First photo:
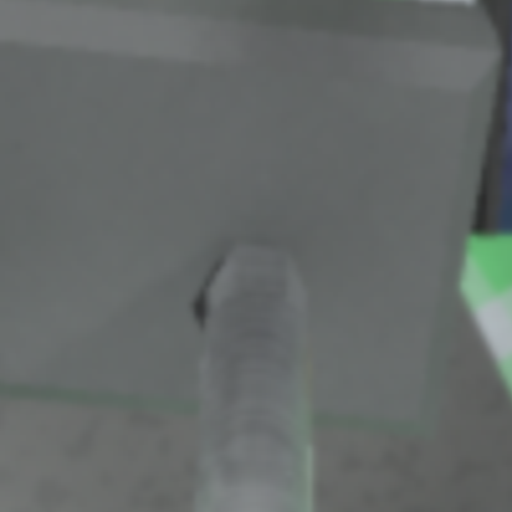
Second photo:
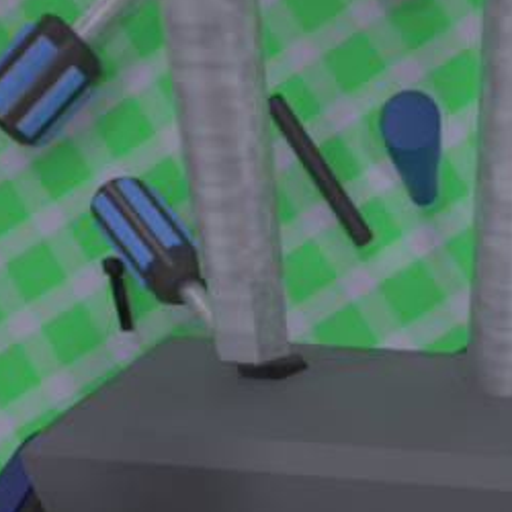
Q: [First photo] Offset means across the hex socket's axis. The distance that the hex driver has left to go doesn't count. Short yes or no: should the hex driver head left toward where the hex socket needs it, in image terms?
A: Yes
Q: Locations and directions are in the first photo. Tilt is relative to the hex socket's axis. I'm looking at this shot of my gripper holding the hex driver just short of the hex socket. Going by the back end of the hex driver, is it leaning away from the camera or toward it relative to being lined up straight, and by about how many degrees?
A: Away from the camera, 5°
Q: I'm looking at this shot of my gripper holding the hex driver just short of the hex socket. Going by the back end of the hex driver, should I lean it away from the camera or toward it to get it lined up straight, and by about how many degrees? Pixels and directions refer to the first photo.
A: Toward the camera, 5°
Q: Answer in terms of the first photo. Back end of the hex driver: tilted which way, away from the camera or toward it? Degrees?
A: Away from the camera, 5°
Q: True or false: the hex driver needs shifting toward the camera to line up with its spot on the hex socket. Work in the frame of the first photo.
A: False
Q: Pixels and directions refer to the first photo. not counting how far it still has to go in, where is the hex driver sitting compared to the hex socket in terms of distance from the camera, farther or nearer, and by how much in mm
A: nearer, 3 mm
